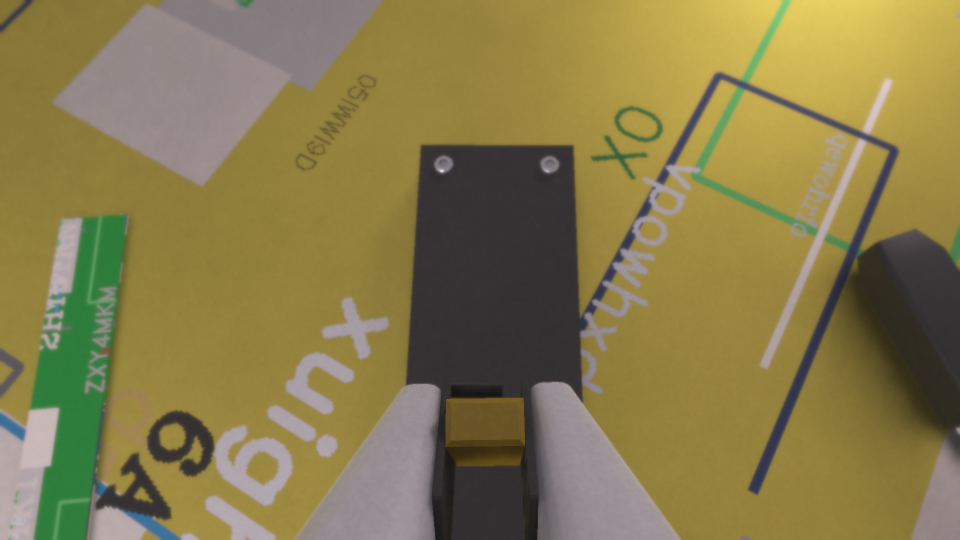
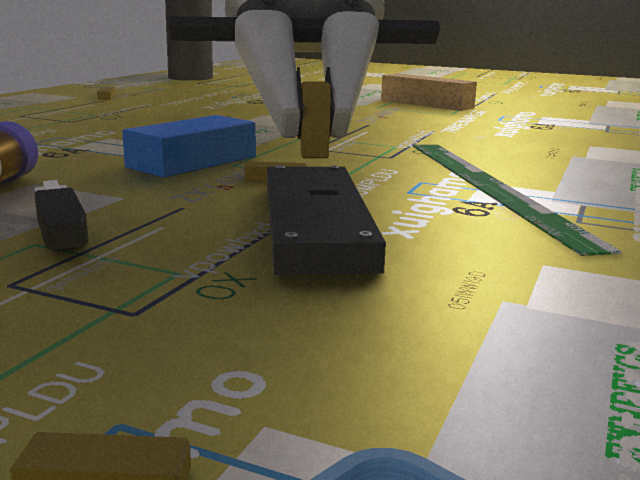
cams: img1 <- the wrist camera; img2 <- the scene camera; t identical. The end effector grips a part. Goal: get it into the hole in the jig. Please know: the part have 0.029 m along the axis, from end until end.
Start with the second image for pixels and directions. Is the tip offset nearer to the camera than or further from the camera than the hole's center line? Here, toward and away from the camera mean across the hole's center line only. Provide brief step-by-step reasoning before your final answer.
Tip at (314, 157), hole at (324, 192)
Gap along the axis ≈ 11.5 mm
Pushed straight in, it lands at (313, 185)
Its miss has a component of 6.4 px further from the camera
Scale that way ≈ 0.67 px/mm
Offset = 6.4 / 0.67 = 9.6 mm
Final answer: Further

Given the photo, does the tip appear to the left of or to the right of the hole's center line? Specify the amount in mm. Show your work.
Tip at (314, 157), hole at (324, 192)
Gap along the axis ≈ 11.5 mm
Pushed straight in, it lands at (313, 185)
Its miss has a component of 10.3 px to the left
Scale that way ≈ 2.58 px/mm
Offset = 10.3 / 2.58 = 4.0 mm
Final answer: 4.0 mm left

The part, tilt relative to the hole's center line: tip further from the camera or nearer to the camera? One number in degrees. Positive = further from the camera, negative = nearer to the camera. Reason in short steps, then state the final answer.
If it were straight, the part would be seen about 77° from end-on
It's seen about 77° from end-on
Its upper end leans 77 - 77 = 0°
Final answer: 0

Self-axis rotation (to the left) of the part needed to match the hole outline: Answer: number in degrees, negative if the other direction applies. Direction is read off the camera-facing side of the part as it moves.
2

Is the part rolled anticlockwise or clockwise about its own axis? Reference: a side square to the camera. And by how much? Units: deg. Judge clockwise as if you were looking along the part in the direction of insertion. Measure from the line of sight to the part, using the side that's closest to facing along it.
7 degrees anticlockwise
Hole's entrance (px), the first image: (474, 401)
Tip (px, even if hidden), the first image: (488, 447)
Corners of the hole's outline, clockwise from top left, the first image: (446, 383), (502, 384), (502, 420), (445, 419)
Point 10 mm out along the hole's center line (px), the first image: (472, 391)
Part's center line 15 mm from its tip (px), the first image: (486, 435)
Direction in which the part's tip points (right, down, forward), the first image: [0.03, 0.37, 0.93]
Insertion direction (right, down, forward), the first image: [0.03, 0.37, 0.93]
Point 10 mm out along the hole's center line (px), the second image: (324, 166)
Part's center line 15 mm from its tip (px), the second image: (315, 118)
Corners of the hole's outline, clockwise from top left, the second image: (309, 190), (337, 190), (339, 194), (310, 195)
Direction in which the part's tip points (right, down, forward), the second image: [-0.02, 0.95, 0.33]
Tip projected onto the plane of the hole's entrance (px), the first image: (489, 454)

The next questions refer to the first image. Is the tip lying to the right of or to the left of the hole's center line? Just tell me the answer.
Right

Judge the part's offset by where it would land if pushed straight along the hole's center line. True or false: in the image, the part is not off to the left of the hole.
True
